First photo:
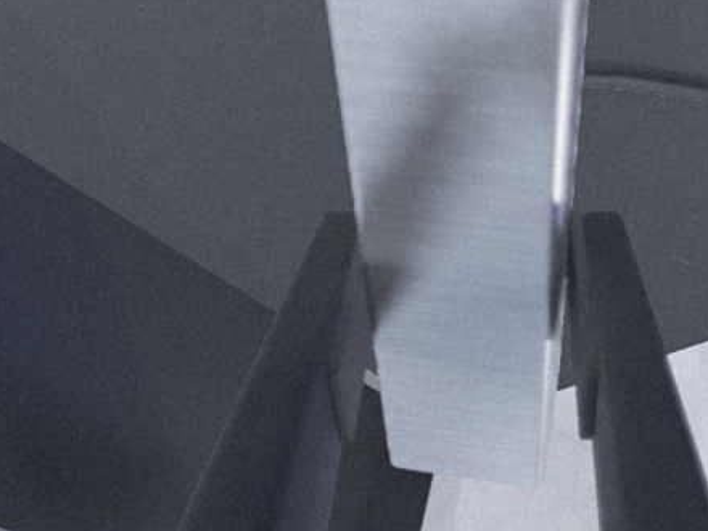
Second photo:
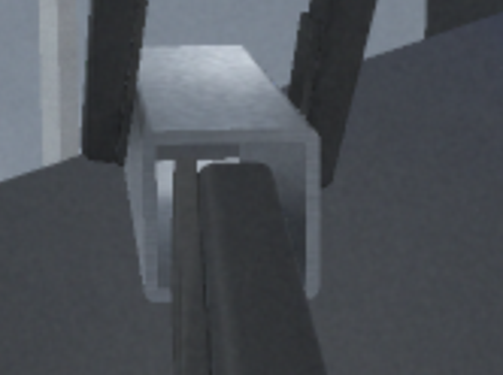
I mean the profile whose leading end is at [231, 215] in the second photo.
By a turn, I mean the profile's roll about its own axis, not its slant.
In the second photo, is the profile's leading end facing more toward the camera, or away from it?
Toward

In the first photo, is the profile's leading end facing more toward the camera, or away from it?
Away

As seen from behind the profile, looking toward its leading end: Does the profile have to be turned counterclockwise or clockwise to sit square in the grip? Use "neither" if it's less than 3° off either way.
Counterclockwise

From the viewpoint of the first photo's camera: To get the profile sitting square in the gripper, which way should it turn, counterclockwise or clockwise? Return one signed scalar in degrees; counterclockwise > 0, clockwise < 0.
9

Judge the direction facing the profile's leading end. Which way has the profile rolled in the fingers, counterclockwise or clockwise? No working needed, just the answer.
Counterclockwise
